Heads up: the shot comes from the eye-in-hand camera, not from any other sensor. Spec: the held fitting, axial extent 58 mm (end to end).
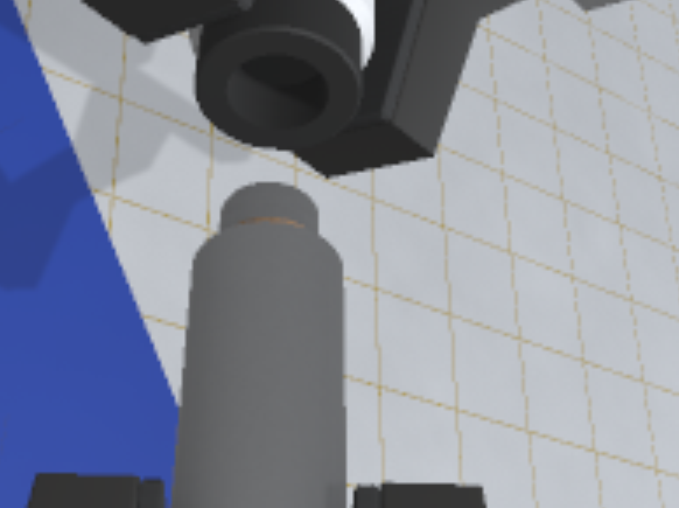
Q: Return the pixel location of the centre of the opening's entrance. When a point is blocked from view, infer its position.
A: (277, 92)
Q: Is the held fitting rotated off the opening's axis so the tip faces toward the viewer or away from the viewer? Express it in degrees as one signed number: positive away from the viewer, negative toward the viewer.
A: -0.7
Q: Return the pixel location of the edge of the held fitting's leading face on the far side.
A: (267, 244)
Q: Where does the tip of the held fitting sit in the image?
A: (269, 213)
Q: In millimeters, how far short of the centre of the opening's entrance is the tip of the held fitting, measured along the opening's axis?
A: 18.5 mm
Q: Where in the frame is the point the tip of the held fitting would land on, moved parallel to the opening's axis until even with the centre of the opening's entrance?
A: (277, 92)
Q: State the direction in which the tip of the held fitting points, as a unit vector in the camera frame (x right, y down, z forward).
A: [0.00, -0.68, 0.74]
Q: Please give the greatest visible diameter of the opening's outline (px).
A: 102
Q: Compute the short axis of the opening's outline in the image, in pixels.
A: 75
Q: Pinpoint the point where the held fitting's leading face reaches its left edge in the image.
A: (222, 211)
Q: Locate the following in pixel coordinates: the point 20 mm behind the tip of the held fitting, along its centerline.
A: (263, 376)
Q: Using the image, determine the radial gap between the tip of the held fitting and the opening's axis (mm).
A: 0.1
